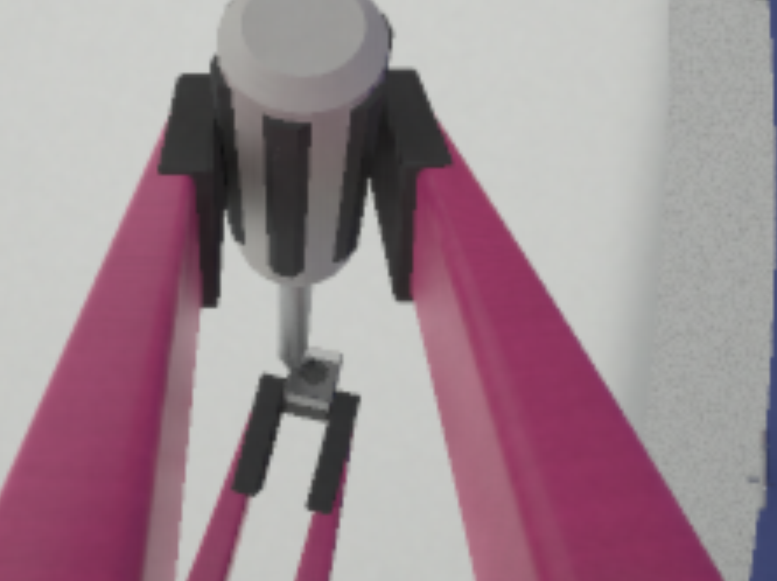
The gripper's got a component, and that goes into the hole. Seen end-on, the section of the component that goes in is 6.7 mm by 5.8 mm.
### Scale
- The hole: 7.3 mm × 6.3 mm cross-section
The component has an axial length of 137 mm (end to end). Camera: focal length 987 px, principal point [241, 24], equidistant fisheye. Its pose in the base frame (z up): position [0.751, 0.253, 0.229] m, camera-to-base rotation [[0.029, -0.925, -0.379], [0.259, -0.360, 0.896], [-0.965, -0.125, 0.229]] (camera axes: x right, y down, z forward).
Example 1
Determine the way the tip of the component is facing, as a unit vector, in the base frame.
[-0.84, 0.53, 0.08]
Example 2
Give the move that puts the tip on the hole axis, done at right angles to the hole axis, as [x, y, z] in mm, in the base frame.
[-1.6, -1.7, -5.7]
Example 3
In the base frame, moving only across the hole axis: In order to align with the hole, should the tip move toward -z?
yes
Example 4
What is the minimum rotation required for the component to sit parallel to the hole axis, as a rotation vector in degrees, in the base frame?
[0, 0, 0]
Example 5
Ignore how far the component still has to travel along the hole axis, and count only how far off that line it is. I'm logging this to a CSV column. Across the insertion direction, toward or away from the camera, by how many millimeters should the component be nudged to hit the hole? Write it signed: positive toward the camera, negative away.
3
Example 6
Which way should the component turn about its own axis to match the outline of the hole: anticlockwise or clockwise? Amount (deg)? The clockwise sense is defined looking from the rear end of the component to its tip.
Can't tell exactly from this view: somewhere between 4° clockwise and 27° anticlockwise. A closer look or another angle would help.
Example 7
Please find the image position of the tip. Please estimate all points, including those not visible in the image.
[292, 356]
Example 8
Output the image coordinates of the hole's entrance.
[314, 372]
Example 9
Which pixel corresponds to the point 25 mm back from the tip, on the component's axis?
[293, 325]
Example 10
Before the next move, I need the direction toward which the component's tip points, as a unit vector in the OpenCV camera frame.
[0.04, 0.58, 0.82]
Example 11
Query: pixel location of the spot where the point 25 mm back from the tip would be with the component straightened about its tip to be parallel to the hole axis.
[293, 325]
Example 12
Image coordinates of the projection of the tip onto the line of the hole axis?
[314, 370]
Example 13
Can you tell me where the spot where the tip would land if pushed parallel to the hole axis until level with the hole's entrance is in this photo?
[292, 358]
